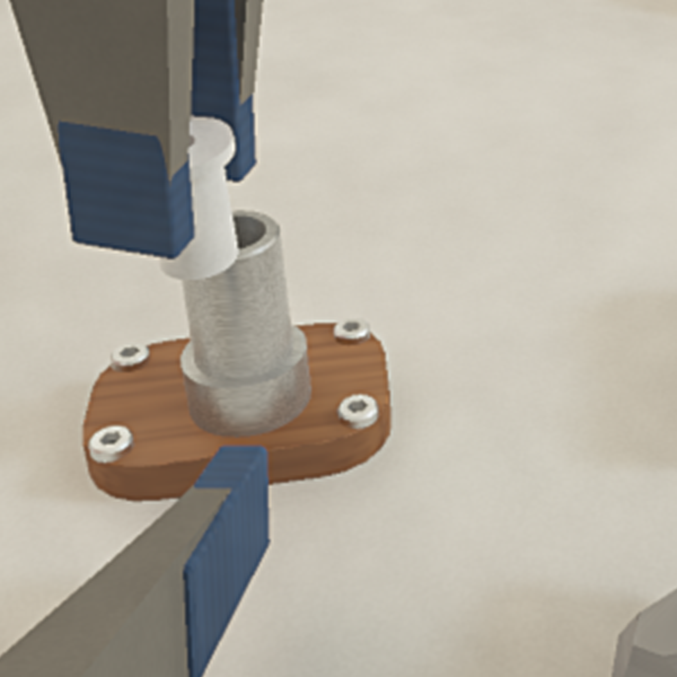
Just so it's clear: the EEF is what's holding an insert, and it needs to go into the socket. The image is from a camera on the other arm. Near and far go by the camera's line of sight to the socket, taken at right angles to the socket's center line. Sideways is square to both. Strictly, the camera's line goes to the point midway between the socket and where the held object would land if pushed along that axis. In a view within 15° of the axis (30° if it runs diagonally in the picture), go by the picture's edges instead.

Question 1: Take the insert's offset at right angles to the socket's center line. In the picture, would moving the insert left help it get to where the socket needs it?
No

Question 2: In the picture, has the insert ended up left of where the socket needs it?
Yes

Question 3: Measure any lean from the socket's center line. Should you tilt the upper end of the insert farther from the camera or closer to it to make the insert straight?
farther

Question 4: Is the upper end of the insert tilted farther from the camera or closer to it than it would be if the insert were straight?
closer

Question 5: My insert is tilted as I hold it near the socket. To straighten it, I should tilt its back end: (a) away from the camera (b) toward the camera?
a

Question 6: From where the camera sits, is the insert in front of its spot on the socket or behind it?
in front

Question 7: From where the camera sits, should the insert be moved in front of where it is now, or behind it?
behind

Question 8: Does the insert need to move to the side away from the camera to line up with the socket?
Yes
